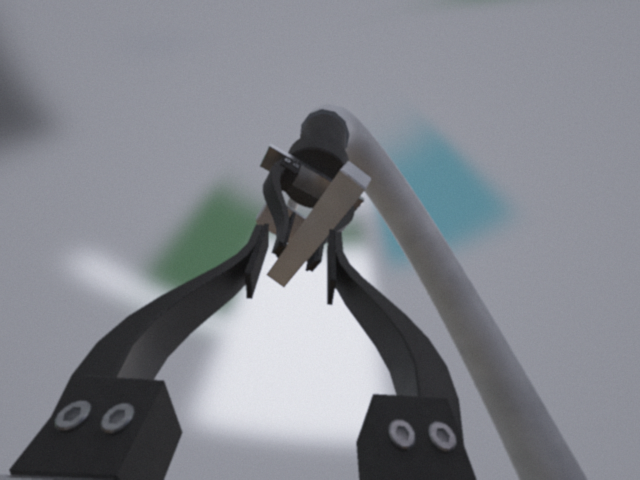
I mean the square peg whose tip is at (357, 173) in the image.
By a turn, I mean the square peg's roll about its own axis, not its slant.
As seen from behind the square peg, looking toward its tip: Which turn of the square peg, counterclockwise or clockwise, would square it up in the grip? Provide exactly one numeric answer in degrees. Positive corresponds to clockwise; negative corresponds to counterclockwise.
+16
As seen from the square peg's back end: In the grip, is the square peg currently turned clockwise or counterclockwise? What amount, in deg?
Counterclockwise, 16 deg
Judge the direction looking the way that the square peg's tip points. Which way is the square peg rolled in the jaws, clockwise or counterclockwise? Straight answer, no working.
Counterclockwise
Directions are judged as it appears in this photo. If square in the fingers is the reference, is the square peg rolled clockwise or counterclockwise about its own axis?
Clockwise
